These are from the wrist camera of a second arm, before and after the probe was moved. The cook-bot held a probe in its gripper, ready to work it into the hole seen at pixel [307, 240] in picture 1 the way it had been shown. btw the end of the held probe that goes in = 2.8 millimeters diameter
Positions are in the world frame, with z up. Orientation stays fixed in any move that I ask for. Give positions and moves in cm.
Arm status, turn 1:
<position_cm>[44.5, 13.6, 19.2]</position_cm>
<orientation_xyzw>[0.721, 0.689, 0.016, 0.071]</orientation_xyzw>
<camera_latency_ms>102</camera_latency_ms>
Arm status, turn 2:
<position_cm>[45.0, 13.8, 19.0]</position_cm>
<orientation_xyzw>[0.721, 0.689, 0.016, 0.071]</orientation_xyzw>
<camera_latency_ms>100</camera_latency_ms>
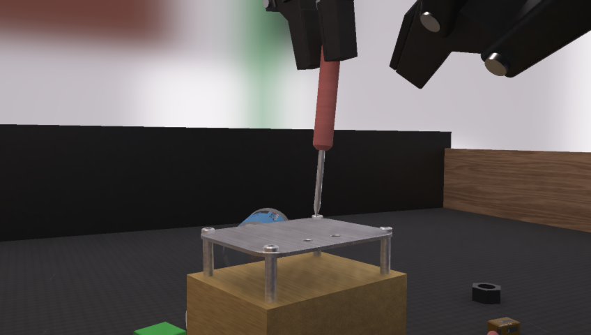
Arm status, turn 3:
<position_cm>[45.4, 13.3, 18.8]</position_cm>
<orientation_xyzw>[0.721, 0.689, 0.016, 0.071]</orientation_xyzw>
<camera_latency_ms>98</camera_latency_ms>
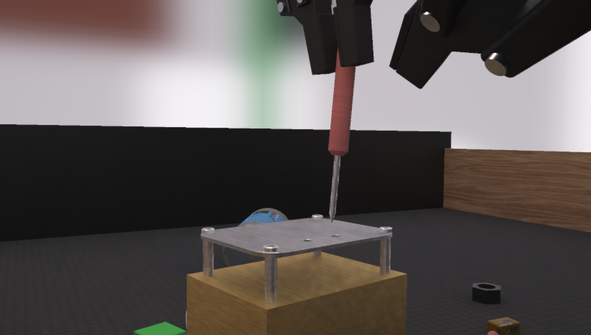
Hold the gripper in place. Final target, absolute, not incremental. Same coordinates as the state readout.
[45.4, 13.3, 18.8]
